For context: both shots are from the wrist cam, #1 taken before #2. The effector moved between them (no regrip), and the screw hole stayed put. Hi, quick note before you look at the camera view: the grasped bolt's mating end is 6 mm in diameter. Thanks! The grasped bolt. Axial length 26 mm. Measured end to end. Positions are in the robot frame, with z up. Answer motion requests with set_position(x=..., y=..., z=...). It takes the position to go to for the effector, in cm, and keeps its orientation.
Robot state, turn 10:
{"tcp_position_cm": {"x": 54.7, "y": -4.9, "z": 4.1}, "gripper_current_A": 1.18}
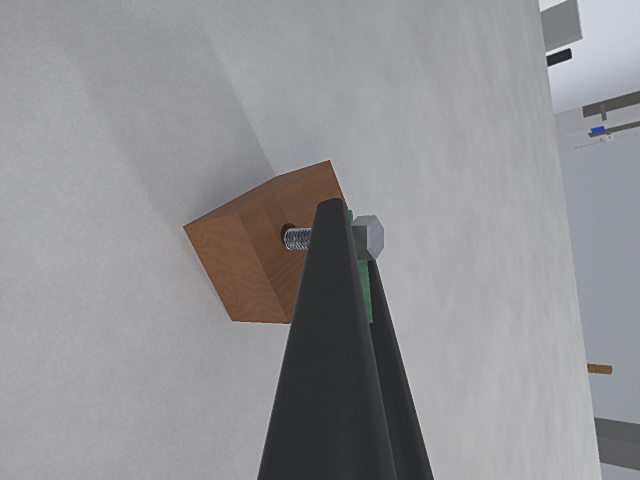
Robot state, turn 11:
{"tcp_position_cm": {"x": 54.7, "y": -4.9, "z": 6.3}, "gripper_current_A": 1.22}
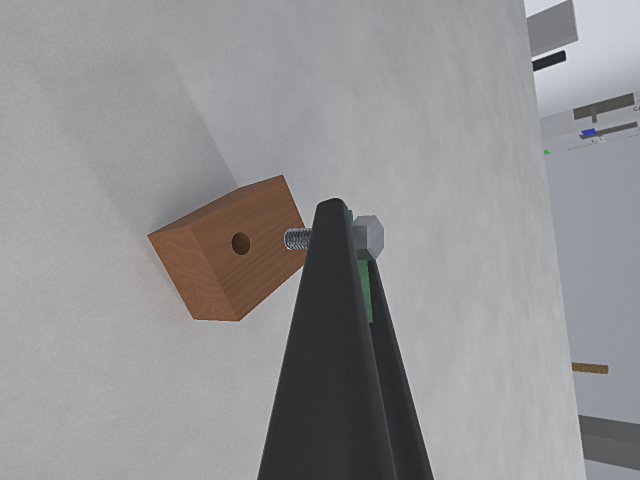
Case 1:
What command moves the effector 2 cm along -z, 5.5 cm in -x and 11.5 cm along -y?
set_position(x=49.2, y=-16.4, z=4.3)
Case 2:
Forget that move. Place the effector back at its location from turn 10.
set_position(x=54.7, y=-4.9, z=4.1)
